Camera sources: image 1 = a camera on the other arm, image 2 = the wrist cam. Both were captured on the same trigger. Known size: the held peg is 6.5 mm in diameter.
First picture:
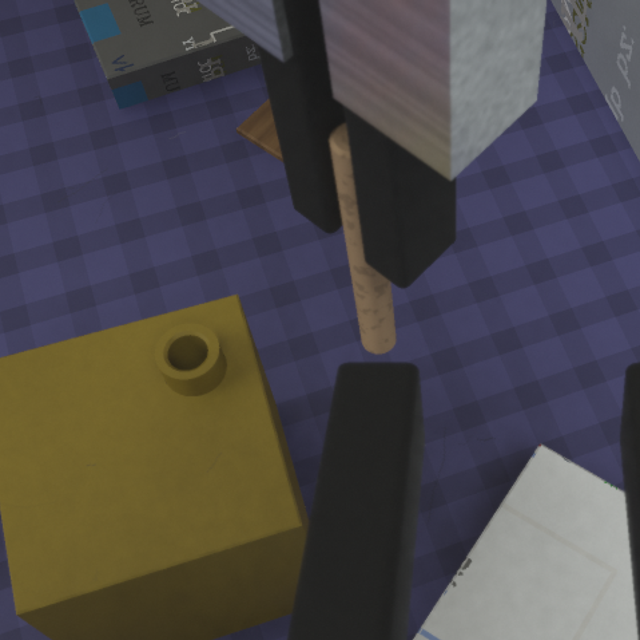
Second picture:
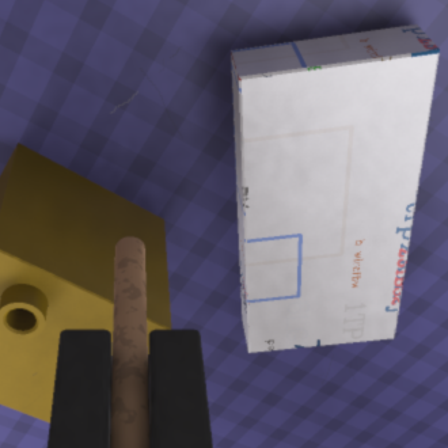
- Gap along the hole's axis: 2.8 mm
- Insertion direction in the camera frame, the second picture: [0.00, -0.67, 0.74]
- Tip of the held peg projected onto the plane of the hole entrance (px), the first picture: (380, 347)
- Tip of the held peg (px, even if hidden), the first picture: (379, 340)
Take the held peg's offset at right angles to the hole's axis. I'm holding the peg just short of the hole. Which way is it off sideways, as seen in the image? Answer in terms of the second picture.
Right.
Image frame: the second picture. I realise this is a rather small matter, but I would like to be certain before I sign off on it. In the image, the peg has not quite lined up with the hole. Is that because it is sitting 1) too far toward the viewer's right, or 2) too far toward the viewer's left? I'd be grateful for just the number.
1
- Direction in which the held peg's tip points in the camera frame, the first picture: [-0.06, 0.46, 0.89]
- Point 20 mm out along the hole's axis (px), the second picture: (10, 380)
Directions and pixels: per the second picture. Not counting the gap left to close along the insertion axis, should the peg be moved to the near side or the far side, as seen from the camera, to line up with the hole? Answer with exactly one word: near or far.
far
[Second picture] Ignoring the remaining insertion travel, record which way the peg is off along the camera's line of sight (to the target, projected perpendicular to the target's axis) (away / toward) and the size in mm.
Toward, 27.3 mm
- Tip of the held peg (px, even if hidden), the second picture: (130, 247)
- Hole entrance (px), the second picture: (20, 321)
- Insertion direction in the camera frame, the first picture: [-0.06, 0.46, 0.89]
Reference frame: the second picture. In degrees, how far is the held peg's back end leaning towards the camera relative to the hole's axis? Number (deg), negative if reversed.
0.0
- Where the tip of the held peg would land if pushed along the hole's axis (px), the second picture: (130, 240)
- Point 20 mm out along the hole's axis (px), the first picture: (161, 296)
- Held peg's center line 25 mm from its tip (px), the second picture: (130, 323)
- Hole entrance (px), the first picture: (187, 351)
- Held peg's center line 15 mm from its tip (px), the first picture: (373, 299)
